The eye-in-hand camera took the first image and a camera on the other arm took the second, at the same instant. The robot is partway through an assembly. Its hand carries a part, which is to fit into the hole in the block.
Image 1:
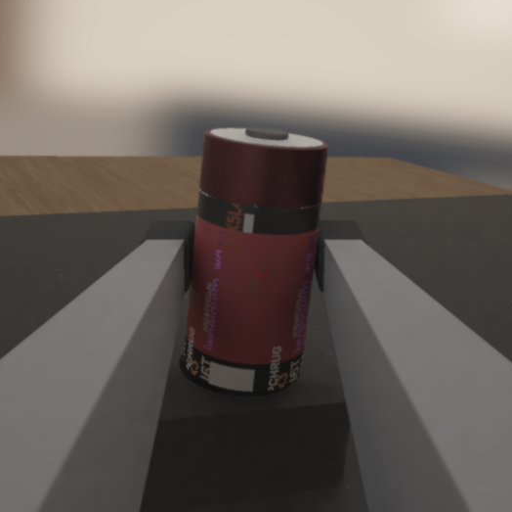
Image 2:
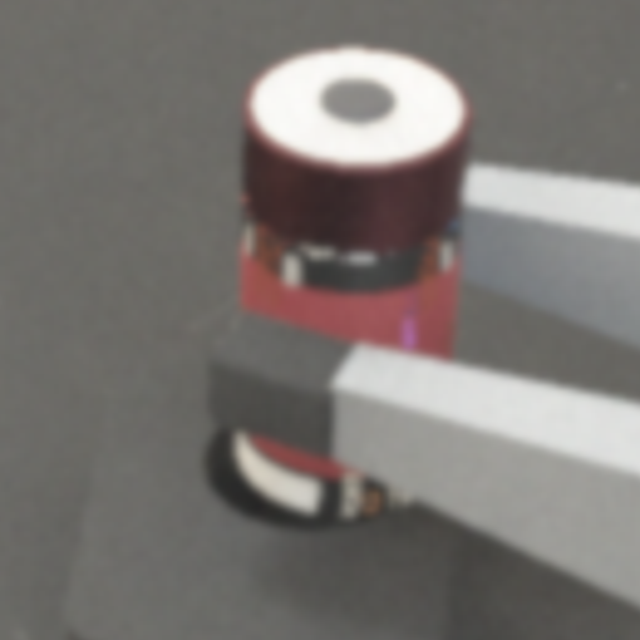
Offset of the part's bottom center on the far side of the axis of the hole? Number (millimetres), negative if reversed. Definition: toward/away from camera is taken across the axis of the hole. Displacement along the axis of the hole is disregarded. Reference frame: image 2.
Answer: -0.8
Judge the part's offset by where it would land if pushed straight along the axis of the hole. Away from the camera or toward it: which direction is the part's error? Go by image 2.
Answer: Toward the camera.
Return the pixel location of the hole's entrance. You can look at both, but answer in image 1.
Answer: (237, 365)
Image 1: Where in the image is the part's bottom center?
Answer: (242, 362)
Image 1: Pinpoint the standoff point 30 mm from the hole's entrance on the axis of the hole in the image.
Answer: (251, 237)
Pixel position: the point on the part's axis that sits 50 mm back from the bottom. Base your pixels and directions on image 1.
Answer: (266, 136)
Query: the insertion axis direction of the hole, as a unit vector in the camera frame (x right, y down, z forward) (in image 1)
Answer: [-0.10, 0.98, 0.15]
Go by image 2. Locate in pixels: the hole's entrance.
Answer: (307, 463)
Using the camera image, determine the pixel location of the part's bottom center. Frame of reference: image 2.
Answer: (341, 450)
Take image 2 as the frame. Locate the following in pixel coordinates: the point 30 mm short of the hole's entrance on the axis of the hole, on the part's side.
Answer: (314, 267)
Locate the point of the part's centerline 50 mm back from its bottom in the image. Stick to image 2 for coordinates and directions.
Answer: (357, 105)
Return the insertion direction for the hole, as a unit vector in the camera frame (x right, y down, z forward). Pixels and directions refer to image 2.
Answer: [-0.03, 0.76, 0.65]
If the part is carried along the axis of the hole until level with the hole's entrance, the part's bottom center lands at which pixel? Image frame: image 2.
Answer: (340, 468)
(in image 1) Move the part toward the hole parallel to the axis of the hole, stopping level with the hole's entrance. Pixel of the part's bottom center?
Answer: (241, 375)
